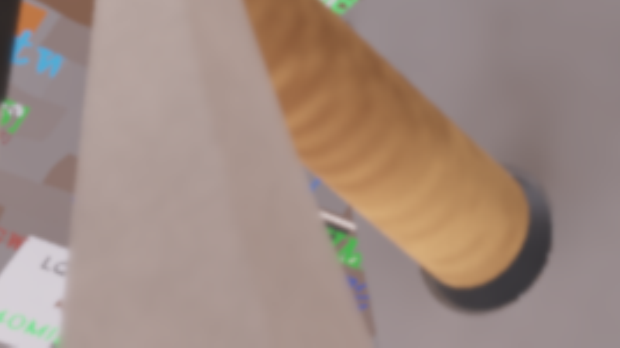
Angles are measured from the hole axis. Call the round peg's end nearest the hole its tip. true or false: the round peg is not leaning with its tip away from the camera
true
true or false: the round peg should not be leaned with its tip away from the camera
false
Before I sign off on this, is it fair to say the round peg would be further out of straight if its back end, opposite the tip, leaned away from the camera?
Yes
